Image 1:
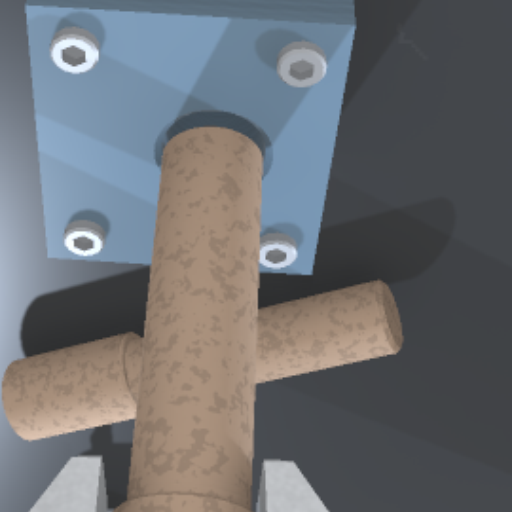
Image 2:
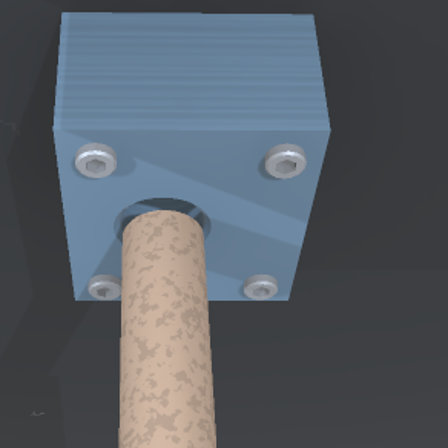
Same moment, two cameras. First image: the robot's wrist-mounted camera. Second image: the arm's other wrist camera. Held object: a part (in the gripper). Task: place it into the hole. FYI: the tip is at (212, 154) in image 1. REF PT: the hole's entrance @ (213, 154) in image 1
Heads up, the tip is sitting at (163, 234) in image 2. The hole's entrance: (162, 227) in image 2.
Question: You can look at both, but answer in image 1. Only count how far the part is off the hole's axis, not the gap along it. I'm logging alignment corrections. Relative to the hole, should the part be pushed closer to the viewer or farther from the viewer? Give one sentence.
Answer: It should be pushed farther from the viewer.
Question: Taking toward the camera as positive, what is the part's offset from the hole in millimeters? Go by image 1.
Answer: 0.7 mm
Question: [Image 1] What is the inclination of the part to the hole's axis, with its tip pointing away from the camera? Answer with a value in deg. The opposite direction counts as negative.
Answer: -6.8
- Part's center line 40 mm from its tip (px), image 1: (192, 450)
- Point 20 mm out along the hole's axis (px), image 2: (163, 341)
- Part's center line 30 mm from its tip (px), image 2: (166, 400)
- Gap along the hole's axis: 0.8 mm
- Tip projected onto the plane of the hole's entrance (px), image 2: (163, 230)
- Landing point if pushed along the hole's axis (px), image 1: (213, 150)
